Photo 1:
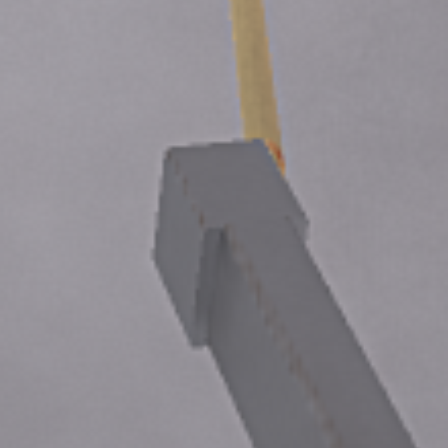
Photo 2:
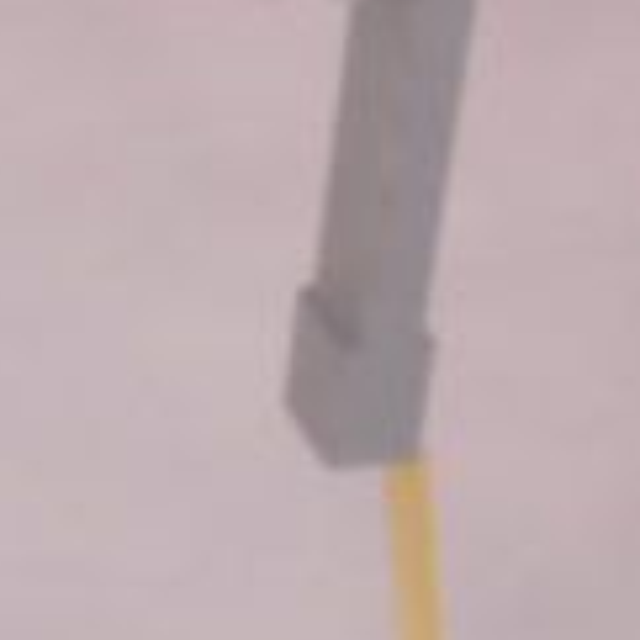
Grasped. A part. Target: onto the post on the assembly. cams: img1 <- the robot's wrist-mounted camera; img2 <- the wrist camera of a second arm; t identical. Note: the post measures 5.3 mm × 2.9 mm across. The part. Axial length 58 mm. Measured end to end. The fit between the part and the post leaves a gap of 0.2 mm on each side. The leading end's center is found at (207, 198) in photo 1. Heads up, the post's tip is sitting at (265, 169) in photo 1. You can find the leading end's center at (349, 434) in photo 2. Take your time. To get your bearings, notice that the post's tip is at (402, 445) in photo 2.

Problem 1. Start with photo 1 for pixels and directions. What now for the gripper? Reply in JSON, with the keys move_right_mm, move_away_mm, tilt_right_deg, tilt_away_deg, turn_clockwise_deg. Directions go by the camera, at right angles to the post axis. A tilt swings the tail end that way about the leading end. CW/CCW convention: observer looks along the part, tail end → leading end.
{"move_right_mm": 4.5, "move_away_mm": 0.3, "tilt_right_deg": -14, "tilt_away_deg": 1, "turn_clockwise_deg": -15}
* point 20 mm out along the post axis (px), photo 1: (287, 350)
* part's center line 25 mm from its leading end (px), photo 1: (317, 419)
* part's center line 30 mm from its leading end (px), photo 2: (401, 73)
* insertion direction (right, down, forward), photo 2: [0.04, 0.74, 0.67]
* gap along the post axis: 3 mm
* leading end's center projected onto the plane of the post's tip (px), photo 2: (351, 465)
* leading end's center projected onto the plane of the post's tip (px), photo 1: (205, 173)
